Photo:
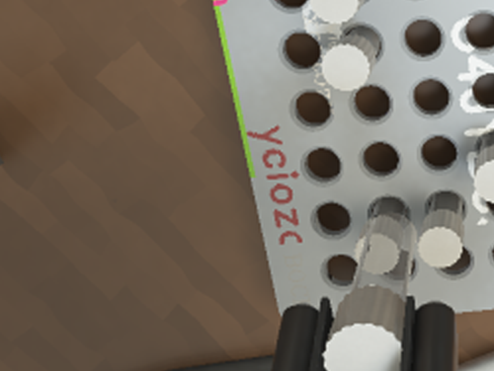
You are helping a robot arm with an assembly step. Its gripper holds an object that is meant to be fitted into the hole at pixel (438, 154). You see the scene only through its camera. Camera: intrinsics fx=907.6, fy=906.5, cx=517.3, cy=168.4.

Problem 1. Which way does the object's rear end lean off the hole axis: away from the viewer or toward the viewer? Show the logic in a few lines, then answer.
If it were straight, the object would be seen about 24° from end-on
It's seen about 23° from end-on
Its rear end leans 24 - 23 = 1° toward the viewer, so its tip points away from the viewer
Final answer: toward
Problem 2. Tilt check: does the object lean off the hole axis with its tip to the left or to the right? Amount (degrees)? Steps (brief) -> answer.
Tip at (392, 232)
30 mm back along its center line: (375, 307)
If it were straight, that would be at (369, 310)
The difference has a component of 5.0 px to the right
At about 6.59 px/mm, that's 5.0 / 6.59 = 0.8 mm
Its rear end leans asin(0.8 / 30) = 2° that way, so its tip points to the left
Final answer: left, 2 deg
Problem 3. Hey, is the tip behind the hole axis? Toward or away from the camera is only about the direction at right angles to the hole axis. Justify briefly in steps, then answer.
Tip at (392, 232), hole at (438, 154)
Gap along the axis ≈ 77.4 mm
Pushed straight in, it lands at (425, 116)
Its miss has a component of 33.8 px toward the viewer
Scale that way ≈ 3.57 px/mm
Offset = 33.8 / 3.57 = 9.5 mm
Final answer: no
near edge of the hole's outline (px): (442, 137)
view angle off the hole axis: 19 deg
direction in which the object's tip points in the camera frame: [-0.05, -0.31, 0.95]
